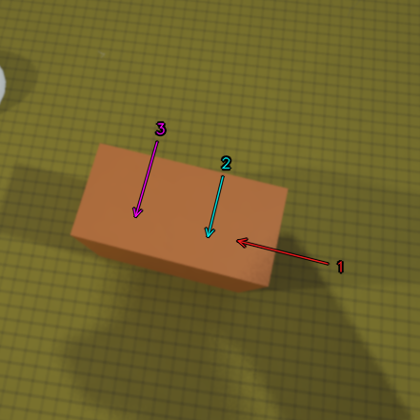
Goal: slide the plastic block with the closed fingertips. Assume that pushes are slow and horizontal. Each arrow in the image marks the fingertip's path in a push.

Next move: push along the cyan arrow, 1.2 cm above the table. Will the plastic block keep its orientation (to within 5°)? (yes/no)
no
